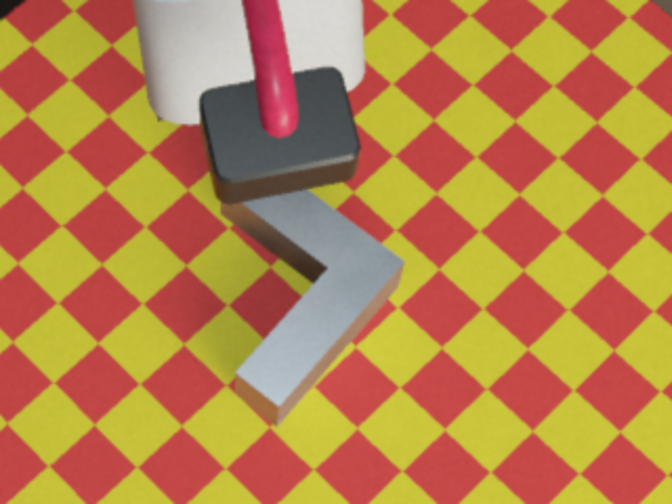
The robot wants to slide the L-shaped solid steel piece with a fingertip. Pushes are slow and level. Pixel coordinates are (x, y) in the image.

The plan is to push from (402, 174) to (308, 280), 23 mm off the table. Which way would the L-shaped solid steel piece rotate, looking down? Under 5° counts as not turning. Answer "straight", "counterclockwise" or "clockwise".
straight
